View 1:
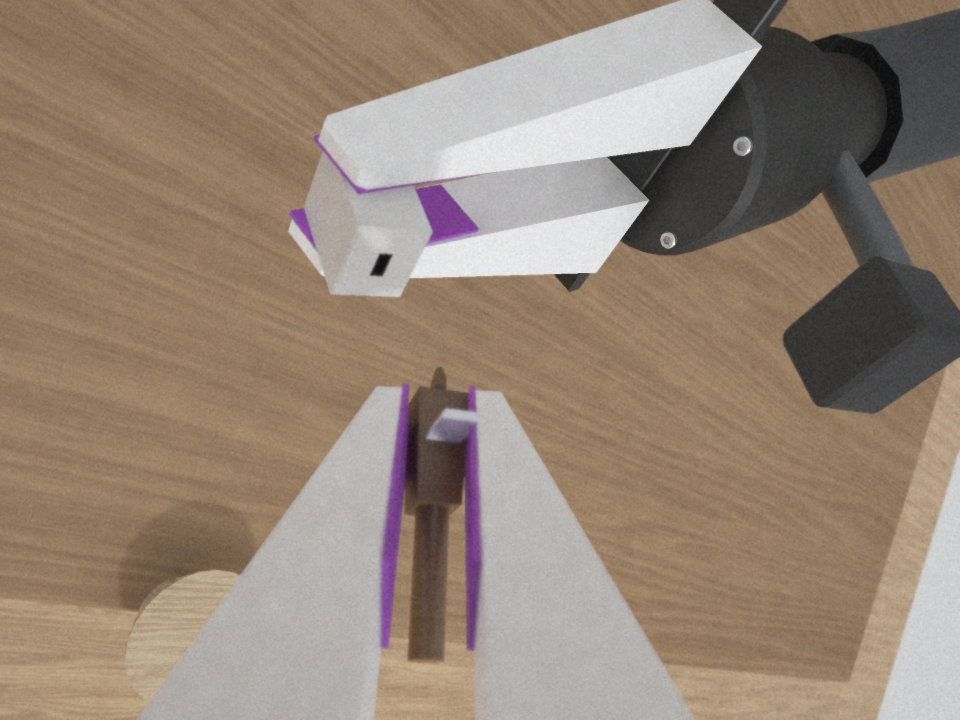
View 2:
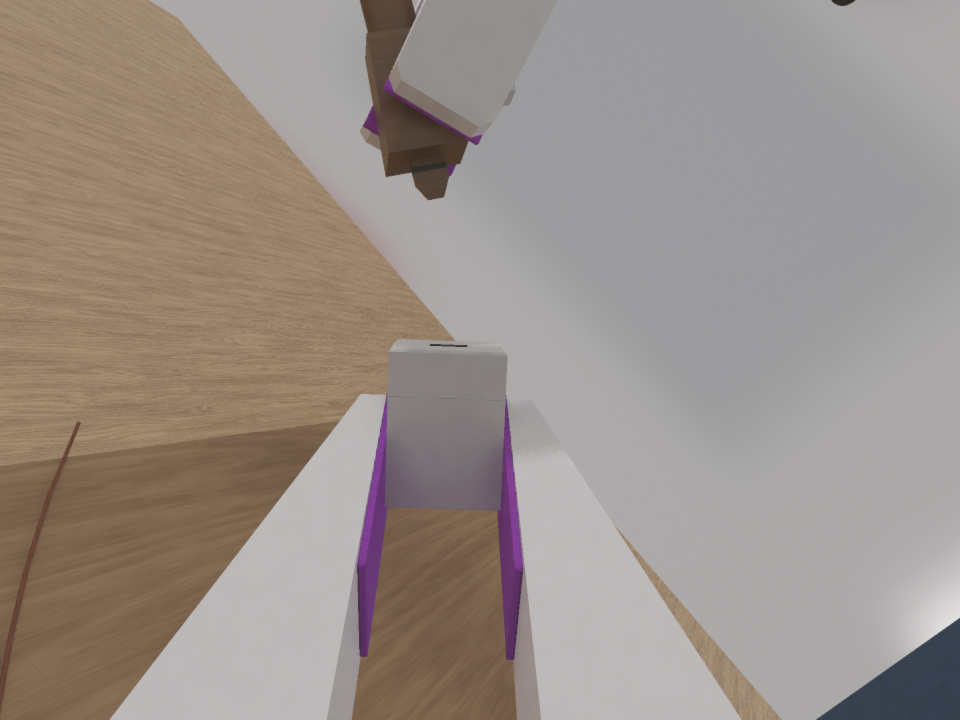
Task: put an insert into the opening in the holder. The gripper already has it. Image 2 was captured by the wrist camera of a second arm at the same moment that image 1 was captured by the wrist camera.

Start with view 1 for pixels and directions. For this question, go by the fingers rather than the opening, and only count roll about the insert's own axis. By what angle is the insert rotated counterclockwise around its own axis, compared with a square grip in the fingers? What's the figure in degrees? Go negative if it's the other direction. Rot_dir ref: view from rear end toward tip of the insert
-14

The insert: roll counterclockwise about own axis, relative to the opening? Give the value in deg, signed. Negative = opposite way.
+9

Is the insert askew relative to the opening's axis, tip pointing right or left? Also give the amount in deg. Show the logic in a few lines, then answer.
Tip at [438, 369]
30 mm back along its center line: [430, 544]
If it were straight, that would be at [496, 525]
The difference has a component of 68.9 px left
At about 6.49 px/mm, that's 68.9 / 6.49 = 10.6 mm
Its rear end leans asin(10.6 / 30) = 21° that way, so its tip points right
=> right, 21 degrees

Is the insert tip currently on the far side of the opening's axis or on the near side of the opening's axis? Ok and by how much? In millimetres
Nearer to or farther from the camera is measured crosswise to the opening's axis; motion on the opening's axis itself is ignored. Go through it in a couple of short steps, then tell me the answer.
View 1: tip at [438, 369], opening at [381, 265]
View 2: tip at [436, 197], opening at [448, 345]
Let g be the gap along the axis, d the offset away from view 1's camera, and s the offset to the right in view 1
s ≈ 3.2 mm
In view 1 it looks 20.1 mm out along the axis: 0.76 g + 0.65 d - 0.01 s = 20.1
In view 2 it looks 21.3 mm out along the axis: 0.99 g - 0.06 d - 0.09 s = 21.3
Solving: g = 22.1 mm, d = 5.1 mm
=> far side, 5.1 mm

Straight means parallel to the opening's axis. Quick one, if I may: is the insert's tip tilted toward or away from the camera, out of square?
Toward

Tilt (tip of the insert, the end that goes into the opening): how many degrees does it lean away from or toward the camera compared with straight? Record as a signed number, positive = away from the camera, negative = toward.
-6°
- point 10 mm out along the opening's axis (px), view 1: [395, 306]
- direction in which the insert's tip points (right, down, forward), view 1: [0.02, -0.91, 0.42]
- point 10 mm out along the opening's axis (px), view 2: [451, 280]
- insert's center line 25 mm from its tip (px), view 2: [395, 39]
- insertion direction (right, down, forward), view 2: [-0.04, 0.99, 0.13]
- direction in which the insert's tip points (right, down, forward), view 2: [0.25, 0.96, -0.11]
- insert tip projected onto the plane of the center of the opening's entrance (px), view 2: [431, 349]
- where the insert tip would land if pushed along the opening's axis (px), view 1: [403, 276]

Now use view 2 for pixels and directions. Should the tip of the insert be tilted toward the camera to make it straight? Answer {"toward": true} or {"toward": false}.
{"toward": false}

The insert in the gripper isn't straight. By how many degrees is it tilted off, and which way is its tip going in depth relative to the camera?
15°, tip toward the camera
